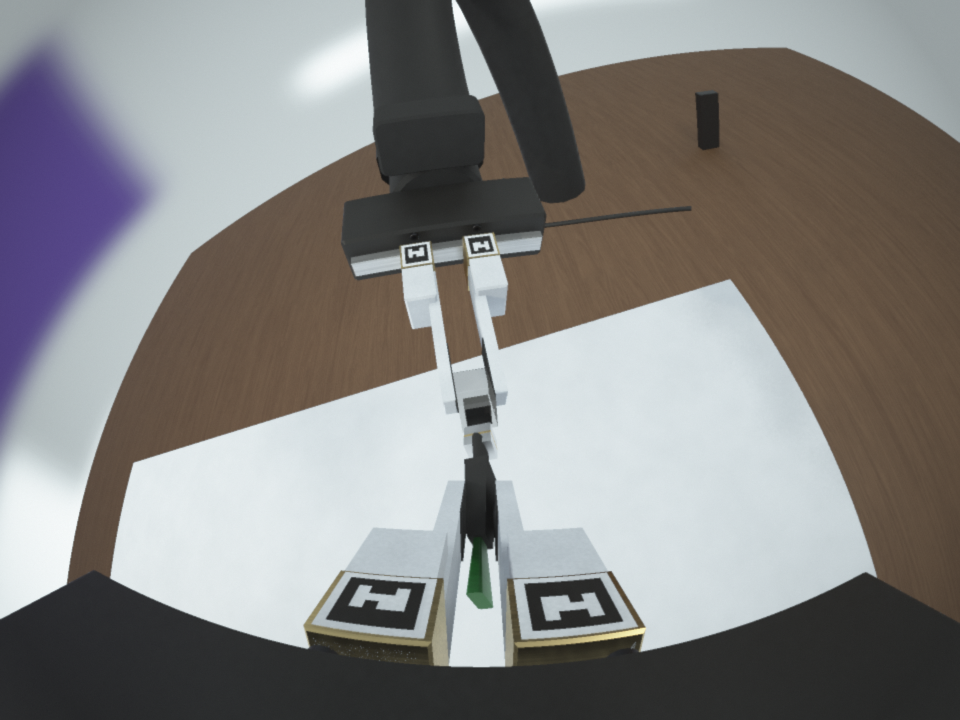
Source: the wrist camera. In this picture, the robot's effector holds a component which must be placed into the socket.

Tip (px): [480, 433]
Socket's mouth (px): [478, 416]
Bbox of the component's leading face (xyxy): [465, 422, 496, 444]
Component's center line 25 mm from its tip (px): [480, 482]
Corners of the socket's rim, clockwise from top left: [464, 409], [490, 405], [492, 423], [467, 428]
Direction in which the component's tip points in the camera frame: [0.00, -0.55, 0.84]
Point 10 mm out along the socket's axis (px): [482, 433]
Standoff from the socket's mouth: 12.4 mm
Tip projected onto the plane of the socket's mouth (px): [476, 412]
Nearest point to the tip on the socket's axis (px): [483, 437]
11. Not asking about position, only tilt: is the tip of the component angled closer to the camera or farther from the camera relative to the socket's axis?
Farther
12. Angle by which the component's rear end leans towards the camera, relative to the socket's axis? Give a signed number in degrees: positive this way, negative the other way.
+2.5
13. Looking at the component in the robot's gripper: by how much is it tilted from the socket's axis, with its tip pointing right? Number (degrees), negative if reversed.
+9.2
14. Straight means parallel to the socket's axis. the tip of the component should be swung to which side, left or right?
left
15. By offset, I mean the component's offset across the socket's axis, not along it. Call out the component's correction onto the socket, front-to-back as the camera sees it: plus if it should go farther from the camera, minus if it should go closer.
+2.7 mm
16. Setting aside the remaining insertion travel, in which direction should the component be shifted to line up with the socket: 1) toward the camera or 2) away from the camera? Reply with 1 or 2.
2
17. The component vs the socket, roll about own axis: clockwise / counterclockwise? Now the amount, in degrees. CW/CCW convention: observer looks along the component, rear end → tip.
10.6° counterclockwise
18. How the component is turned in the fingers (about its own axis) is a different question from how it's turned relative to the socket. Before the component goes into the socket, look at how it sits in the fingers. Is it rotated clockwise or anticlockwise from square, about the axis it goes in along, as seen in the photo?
It's rotated anticlockwise from square.
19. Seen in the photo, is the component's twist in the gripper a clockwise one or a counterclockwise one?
It's a counterclockwise twist.
